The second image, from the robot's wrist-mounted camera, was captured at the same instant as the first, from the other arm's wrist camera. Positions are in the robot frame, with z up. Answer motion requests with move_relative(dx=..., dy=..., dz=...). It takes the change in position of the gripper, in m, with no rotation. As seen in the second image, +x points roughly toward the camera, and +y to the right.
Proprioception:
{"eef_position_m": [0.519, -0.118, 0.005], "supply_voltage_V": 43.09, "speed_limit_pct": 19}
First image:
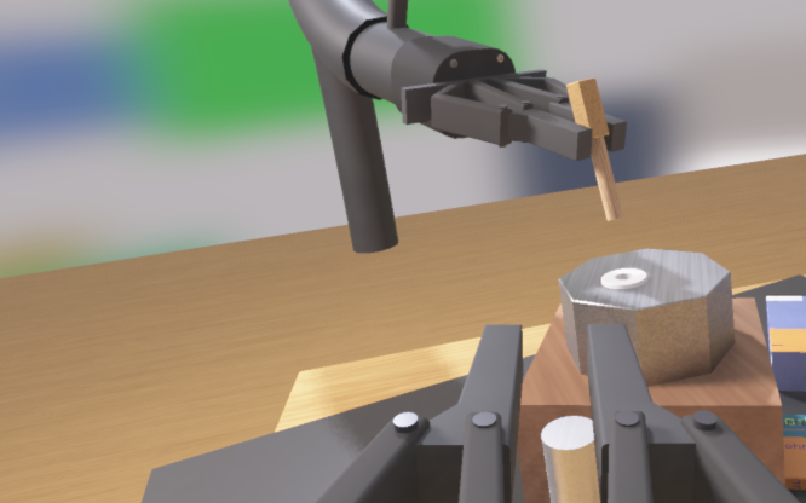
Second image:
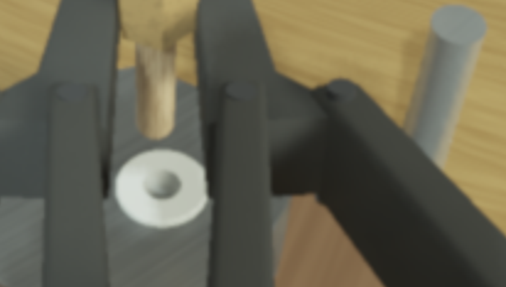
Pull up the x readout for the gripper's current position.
0.519 m
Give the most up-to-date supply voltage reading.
43.09 V
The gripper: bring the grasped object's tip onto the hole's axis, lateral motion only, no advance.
move_relative(dx=-0.004, dy=0.002, dz=0.000)
